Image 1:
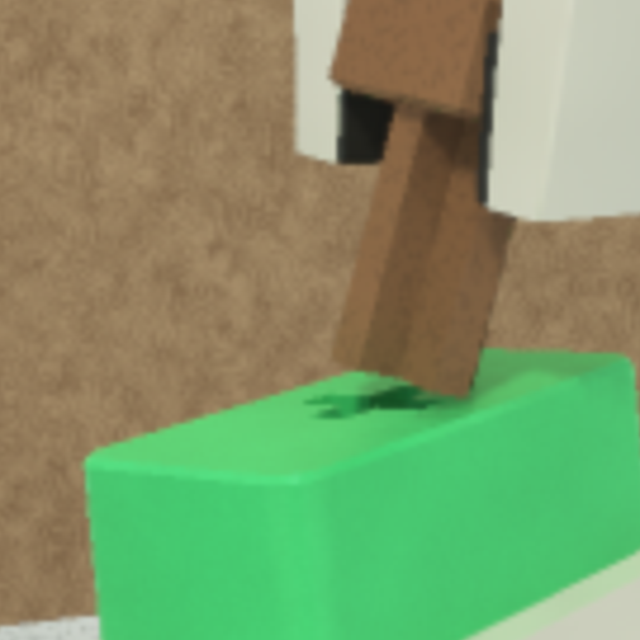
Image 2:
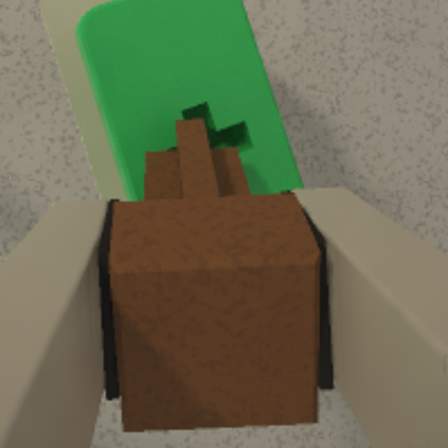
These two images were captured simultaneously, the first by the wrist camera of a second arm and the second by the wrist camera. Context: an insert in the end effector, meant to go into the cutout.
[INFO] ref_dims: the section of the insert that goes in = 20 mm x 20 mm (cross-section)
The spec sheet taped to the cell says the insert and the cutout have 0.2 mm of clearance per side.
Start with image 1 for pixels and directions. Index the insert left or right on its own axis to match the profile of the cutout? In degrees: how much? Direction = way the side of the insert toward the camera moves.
right, 13.6 degrees
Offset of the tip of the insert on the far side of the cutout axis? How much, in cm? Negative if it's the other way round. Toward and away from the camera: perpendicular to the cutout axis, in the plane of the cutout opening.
-0.30
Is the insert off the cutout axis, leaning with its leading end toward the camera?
yes
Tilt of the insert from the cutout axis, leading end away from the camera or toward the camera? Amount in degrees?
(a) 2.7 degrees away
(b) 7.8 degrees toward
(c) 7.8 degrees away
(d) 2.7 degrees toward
d
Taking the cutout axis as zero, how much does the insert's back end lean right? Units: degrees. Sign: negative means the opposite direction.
20.3
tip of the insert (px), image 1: x=401, y=375
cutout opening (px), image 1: x=372, y=401
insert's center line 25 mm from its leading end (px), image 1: x=449, y=193
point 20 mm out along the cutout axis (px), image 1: x=357, y=253
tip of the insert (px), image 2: x=191, y=161
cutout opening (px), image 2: x=208, y=149
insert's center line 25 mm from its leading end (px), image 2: x=201, y=233
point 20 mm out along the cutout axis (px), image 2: x=235, y=166
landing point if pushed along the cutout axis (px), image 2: x=187, y=158
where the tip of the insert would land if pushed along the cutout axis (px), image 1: x=404, y=403
